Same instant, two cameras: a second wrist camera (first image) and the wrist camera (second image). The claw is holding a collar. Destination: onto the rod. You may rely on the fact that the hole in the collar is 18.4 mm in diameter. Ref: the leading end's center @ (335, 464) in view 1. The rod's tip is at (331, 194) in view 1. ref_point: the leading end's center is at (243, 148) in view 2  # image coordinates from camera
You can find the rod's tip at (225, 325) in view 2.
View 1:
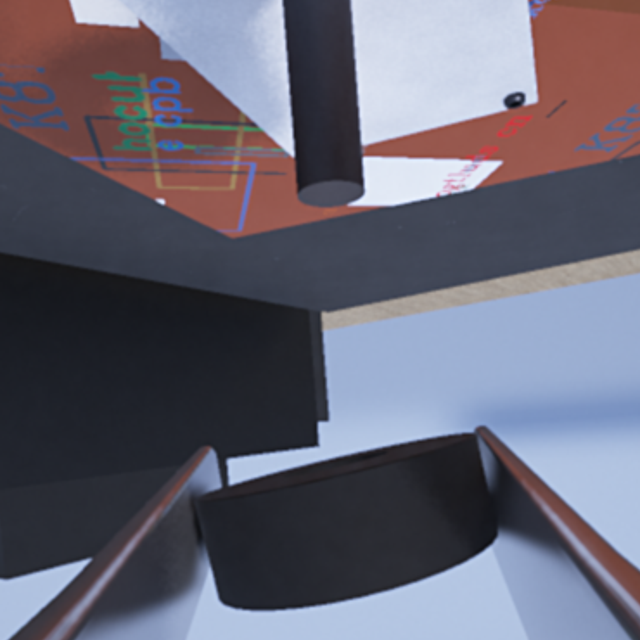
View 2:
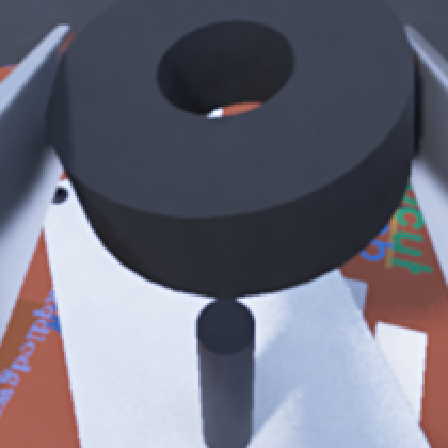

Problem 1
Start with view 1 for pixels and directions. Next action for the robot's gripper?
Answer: Swing the collar's rear end 9° left, pivoting on its leading end. Shift the collar 2.8 mm right and 3.1 mm to the near side. Then guide it straight on.
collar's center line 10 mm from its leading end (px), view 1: (348, 520)
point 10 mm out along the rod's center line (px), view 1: (336, 257)
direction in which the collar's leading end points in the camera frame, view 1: [-0.23, -0.97, -0.04]
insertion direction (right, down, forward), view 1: [-0.08, -1.00, -0.05]
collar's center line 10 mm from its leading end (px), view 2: (232, 100)
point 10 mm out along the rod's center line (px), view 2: (225, 294)
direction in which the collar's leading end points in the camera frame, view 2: [0.15, 0.76, 0.64]
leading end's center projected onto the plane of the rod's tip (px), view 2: (241, 309)
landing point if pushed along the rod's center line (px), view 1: (315, 203)
